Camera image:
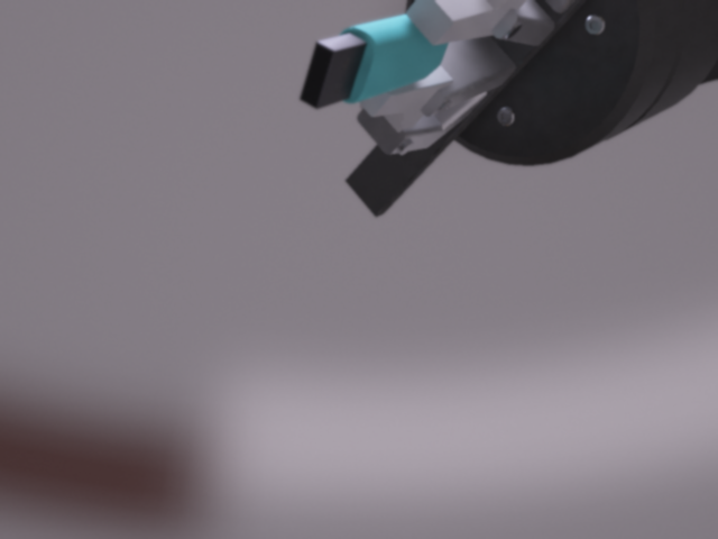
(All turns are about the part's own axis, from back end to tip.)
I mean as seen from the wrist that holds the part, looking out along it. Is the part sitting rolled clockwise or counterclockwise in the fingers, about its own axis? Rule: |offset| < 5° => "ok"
clockwise

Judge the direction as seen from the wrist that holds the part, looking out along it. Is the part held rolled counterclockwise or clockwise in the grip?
clockwise

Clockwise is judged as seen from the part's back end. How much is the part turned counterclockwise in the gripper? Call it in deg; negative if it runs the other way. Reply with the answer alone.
-20.4

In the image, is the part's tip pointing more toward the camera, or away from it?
toward

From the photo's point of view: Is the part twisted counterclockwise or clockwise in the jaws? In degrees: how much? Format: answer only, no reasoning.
counterclockwise, 20.4°
